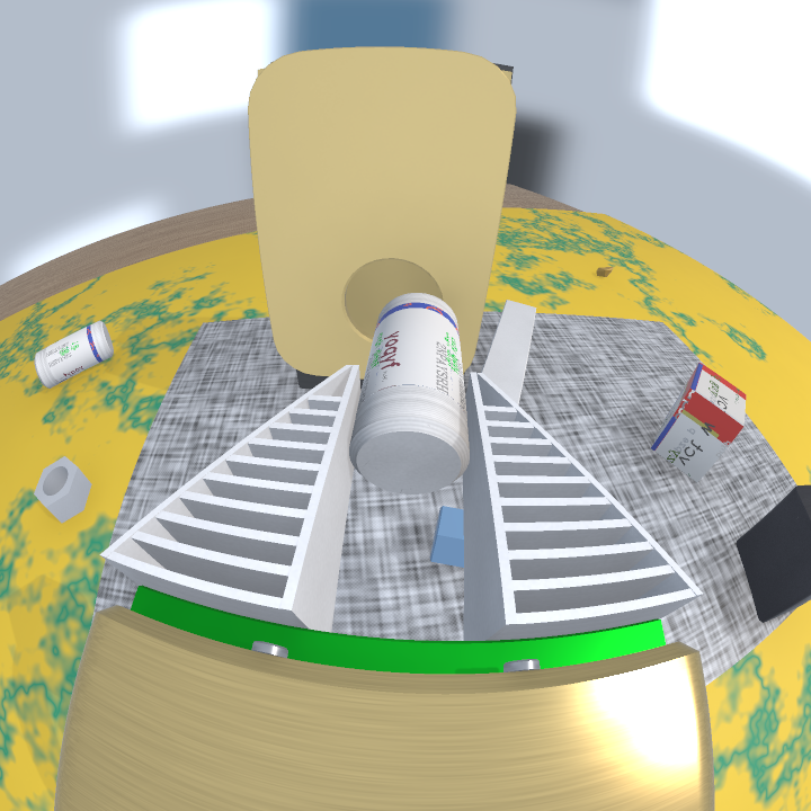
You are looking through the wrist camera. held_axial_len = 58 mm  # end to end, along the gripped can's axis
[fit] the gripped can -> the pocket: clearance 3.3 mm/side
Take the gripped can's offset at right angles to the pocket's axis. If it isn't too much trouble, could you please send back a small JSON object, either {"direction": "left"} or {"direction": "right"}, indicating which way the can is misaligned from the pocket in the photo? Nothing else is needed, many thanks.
{"direction": "right"}

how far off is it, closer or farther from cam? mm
farther, 3.4 mm
